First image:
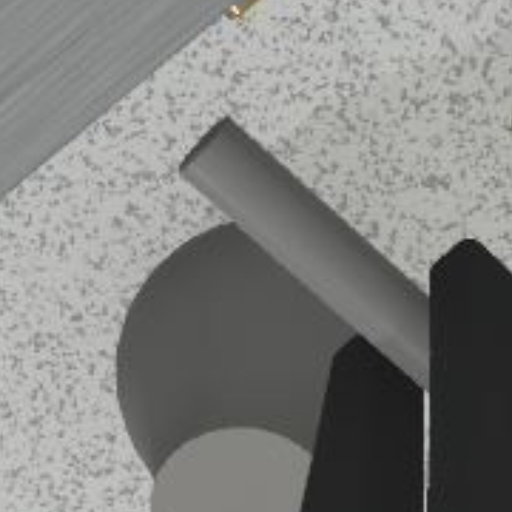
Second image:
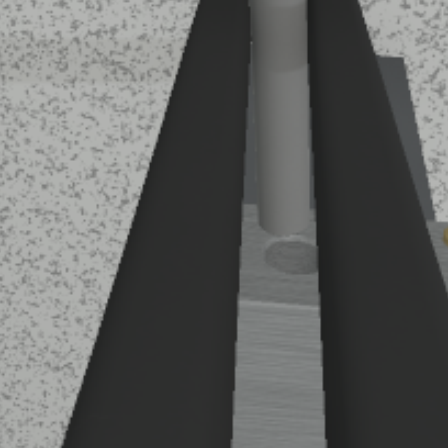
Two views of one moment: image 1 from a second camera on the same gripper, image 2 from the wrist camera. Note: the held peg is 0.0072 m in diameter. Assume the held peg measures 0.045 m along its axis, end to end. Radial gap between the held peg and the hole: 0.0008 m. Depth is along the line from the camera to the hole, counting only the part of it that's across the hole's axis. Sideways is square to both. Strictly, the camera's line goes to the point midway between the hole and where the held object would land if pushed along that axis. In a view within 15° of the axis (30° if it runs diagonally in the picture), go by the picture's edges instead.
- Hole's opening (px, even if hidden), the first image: [126, 72]
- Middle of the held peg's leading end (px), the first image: [201, 142]
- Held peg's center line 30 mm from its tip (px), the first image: [429, 345]
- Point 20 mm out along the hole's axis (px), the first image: [263, 219]
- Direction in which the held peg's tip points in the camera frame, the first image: [-0.72, -0.66, -0.23]
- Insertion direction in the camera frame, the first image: [-0.63, -0.71, -0.32]
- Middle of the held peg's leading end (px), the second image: [284, 221]
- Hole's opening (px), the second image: [295, 254]
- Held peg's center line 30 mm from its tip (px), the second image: [278, 27]
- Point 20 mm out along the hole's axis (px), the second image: [309, 131]
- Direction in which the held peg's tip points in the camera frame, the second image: [0.02, 0.92, 0.39]
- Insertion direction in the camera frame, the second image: [-0.10, 0.94, 0.33]
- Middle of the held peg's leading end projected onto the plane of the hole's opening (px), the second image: [277, 275]
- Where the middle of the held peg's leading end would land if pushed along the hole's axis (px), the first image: [137, 73]

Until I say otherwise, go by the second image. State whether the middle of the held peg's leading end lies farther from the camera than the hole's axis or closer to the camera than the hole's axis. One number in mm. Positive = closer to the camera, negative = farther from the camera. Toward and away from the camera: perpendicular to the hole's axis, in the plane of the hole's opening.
+5.8

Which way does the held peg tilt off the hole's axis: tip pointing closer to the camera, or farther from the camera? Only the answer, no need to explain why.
Farther

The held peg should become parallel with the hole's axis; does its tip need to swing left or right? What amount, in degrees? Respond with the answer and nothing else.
Left, 6.6°

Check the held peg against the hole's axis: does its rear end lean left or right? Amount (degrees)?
Left, 6.6°

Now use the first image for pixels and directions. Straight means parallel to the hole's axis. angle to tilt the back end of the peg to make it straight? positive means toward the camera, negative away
-5.6°

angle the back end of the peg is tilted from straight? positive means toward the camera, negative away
+5.6°
